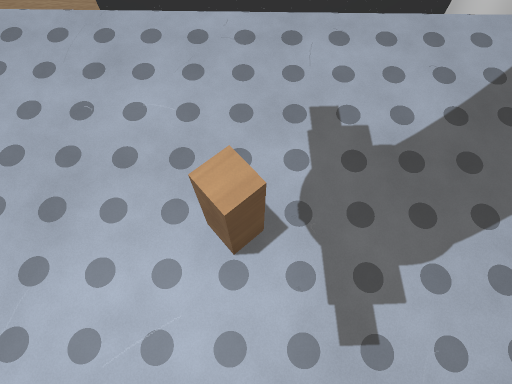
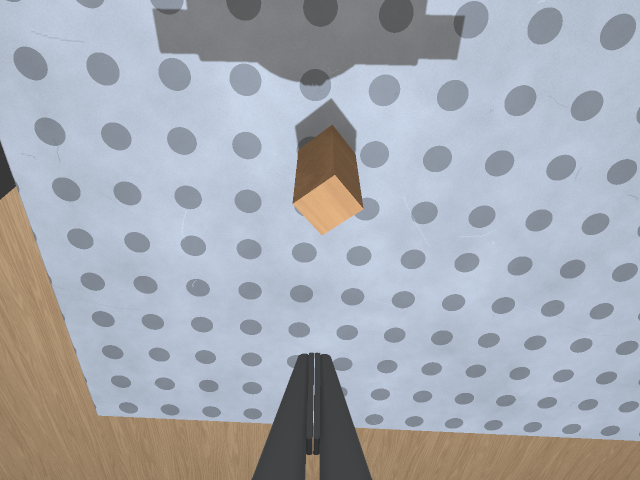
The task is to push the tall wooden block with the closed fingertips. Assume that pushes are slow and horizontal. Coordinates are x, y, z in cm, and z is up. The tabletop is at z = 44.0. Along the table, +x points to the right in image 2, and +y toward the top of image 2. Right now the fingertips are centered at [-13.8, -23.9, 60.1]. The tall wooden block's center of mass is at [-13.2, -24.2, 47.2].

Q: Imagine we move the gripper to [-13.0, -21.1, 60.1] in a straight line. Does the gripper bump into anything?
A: No
